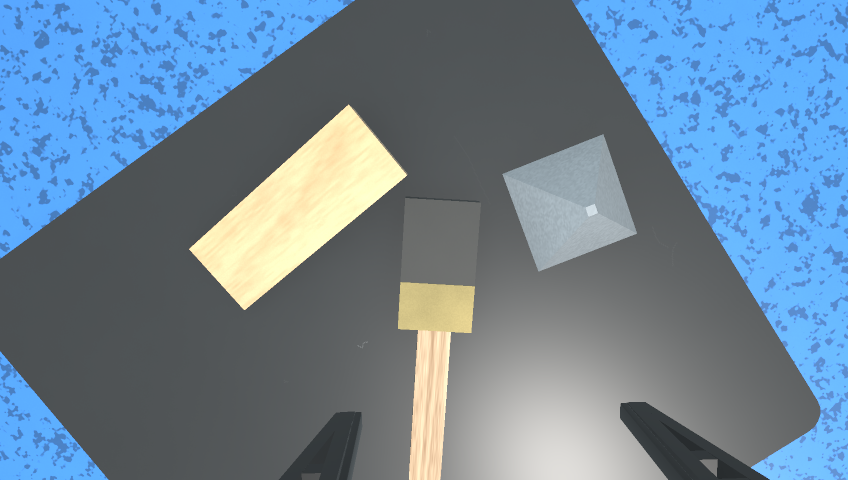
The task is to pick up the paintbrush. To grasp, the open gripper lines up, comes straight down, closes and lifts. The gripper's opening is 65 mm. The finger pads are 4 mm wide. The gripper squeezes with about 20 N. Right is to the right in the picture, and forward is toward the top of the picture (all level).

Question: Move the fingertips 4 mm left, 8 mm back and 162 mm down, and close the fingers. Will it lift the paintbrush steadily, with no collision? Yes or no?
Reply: Yes

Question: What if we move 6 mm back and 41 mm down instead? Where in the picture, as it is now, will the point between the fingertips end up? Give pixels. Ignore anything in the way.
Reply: (473, 373)

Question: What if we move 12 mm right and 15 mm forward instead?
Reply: (539, 359)

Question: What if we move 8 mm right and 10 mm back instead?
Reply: (523, 451)

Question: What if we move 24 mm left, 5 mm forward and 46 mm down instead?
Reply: (400, 337)

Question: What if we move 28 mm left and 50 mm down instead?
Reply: (388, 348)

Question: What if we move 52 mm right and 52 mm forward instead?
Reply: (711, 210)
